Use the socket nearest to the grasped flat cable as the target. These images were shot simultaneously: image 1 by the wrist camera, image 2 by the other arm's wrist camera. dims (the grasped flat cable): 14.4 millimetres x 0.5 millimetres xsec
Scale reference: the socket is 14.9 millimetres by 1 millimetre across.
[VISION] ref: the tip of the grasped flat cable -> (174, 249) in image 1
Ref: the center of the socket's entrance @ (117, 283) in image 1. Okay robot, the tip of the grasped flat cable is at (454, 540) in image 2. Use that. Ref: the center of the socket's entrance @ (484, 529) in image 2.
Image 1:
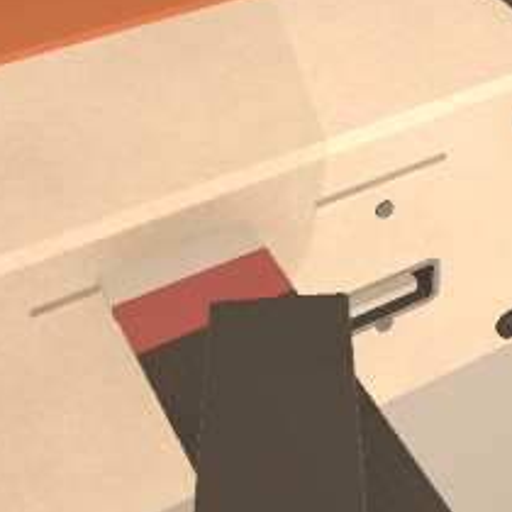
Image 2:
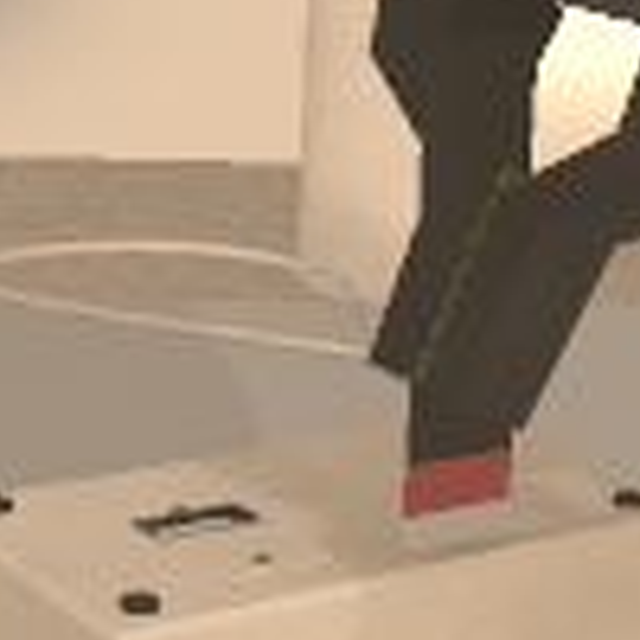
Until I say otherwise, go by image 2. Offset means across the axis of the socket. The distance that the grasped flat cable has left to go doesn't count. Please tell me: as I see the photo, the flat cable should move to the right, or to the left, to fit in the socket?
To the right

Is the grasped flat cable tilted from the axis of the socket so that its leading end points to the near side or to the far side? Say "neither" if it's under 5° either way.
neither

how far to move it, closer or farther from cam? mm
farther, 5 mm

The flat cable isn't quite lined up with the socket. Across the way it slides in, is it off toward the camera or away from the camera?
toward
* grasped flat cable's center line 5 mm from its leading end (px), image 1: (195, 284)
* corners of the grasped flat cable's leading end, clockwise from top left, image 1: (96, 276), (246, 220), (246, 224), (97, 281)
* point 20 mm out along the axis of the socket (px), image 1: (204, 448)
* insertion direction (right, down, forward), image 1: [-0.52, -0.52, 0.68]
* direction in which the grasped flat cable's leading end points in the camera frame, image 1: [-0.52, -0.52, 0.68]
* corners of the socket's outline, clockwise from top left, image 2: (429, 538), (532, 517), (538, 520), (435, 541)
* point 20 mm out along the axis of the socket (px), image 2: (495, 362)
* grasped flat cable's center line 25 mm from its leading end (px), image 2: (467, 326)
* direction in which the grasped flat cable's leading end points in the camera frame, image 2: [-0.09, 0.91, 0.41]
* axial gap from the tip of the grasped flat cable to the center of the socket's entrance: 0 mm
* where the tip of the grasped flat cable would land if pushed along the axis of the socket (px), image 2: (454, 541)
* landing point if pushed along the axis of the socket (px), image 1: (173, 248)
